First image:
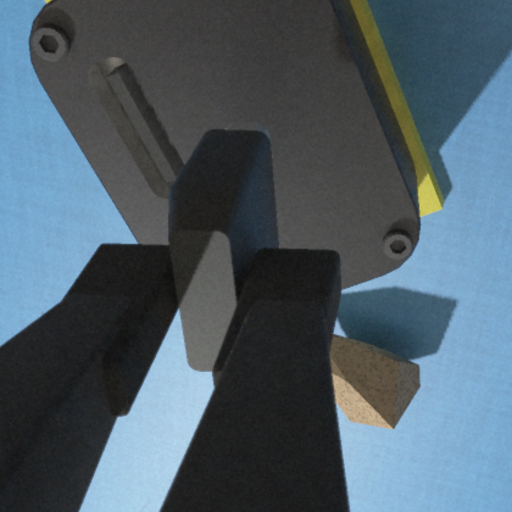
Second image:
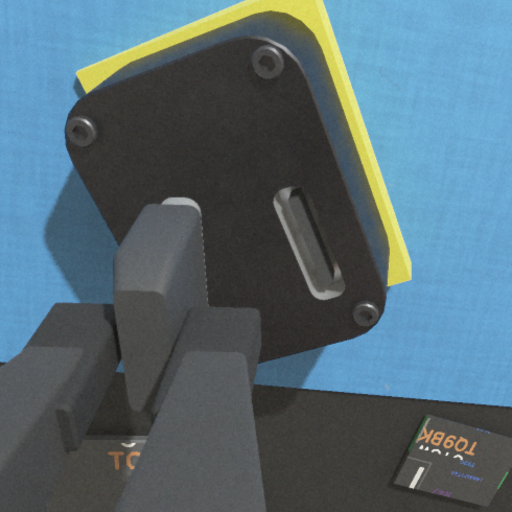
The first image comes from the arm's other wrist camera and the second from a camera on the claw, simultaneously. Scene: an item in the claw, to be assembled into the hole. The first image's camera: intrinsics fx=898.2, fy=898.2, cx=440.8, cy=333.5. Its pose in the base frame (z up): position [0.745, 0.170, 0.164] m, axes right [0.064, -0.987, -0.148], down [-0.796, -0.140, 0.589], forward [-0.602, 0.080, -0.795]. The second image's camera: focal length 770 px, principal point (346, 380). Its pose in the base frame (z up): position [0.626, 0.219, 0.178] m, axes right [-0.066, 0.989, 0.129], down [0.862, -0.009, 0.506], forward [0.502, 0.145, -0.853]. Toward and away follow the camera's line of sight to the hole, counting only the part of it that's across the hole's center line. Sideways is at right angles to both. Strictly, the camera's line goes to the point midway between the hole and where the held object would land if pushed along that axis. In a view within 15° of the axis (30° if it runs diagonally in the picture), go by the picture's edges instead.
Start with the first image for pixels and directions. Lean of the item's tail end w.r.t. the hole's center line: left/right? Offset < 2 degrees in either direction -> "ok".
left

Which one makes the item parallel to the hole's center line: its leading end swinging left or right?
left

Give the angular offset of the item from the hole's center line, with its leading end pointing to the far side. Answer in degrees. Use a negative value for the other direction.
-3.1

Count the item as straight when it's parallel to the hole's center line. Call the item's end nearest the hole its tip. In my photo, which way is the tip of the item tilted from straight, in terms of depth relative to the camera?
Toward the camera

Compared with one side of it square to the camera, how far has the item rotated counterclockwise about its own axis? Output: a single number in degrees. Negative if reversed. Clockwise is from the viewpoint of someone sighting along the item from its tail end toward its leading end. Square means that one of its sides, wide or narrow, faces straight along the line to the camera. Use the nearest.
25.4

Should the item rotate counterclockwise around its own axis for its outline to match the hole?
yes
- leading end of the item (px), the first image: (253, 198)
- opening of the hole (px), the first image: (141, 131)
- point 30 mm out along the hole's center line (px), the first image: (92, 207)
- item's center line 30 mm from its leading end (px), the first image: (208, 303)
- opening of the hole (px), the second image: (310, 245)
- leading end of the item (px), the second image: (185, 263)
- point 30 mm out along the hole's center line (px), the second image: (289, 323)
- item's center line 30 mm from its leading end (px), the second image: (147, 353)
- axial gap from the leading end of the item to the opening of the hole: 18 mm
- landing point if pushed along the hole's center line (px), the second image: (208, 221)
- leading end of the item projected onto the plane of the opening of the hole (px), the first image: (266, 154)
